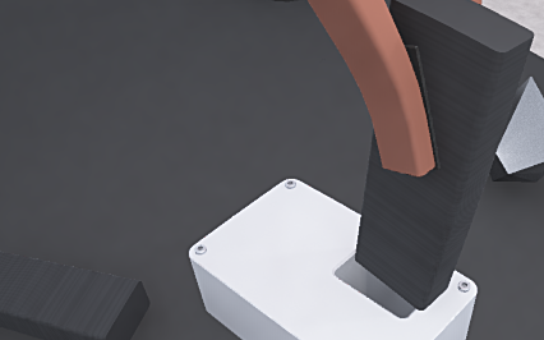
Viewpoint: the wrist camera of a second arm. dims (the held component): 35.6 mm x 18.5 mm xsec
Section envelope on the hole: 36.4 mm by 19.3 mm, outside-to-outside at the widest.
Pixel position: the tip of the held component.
(401, 271)
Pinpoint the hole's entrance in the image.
(382, 280)
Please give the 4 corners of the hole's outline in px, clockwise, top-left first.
(331, 272), (362, 245), (434, 289), (403, 319)
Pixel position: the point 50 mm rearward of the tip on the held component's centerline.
(424, 179)
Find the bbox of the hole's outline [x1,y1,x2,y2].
[331, 245, 434, 319]
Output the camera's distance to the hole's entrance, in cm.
23.4 cm
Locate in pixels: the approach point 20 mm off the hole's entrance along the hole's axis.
(383, 244)
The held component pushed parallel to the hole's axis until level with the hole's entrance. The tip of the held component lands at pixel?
(400, 277)
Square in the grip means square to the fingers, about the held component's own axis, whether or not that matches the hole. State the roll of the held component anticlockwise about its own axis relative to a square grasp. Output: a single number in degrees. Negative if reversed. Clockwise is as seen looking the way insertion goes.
0
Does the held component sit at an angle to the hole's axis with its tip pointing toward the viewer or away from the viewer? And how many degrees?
away, 4°
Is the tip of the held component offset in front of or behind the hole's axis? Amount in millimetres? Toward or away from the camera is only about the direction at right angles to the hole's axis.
behind, 2.4 mm
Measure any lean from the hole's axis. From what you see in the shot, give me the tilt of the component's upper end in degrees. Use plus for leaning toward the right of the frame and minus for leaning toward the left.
6°
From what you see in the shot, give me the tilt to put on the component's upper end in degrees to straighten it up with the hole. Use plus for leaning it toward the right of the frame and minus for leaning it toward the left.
-6°
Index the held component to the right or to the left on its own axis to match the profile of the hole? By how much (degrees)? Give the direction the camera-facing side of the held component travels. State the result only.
right, 2°
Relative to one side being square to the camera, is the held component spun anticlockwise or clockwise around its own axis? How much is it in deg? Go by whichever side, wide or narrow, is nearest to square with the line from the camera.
clockwise, 29°
